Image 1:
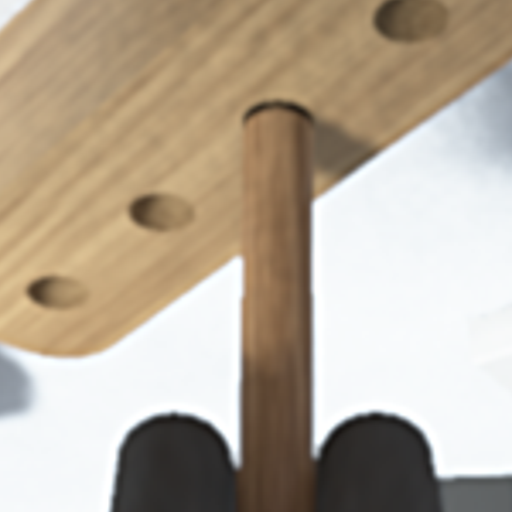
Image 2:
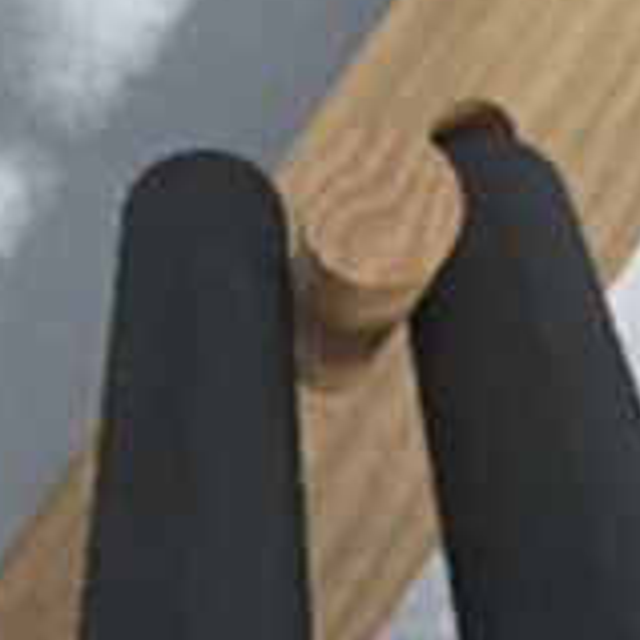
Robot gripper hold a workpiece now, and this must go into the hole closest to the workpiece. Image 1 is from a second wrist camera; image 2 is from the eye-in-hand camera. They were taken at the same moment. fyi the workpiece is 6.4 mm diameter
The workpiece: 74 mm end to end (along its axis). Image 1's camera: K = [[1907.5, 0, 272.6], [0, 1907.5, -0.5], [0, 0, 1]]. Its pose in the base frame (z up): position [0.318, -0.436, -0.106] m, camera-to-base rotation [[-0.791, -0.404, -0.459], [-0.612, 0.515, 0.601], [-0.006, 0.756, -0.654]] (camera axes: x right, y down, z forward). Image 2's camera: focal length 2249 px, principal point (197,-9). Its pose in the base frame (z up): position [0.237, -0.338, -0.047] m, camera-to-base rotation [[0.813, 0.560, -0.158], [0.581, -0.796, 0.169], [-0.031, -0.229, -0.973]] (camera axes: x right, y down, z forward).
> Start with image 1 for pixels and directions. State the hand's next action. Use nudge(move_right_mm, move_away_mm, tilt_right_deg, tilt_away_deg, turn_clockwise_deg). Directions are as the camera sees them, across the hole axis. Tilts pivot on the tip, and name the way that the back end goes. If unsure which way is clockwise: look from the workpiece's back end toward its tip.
nudge(0.0, 0.1, 0, 0, 0)
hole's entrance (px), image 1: (278,121)
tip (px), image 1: (278,131)
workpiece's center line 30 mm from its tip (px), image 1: (276,429)
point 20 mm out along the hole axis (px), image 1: (277,310)
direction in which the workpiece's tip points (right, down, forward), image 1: [0.01, -0.76, 0.65]
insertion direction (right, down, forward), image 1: [0.01, -0.76, 0.65]
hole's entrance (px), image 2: (330,348)
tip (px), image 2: (330,348)
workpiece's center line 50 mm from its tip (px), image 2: (357,272)
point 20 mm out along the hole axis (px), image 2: (338,324)
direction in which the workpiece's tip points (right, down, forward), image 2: [0.03, 0.23, 0.97]
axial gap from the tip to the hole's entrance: 1.1 mm
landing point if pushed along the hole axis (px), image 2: (330,349)
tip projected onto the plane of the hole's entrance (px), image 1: (278,121)
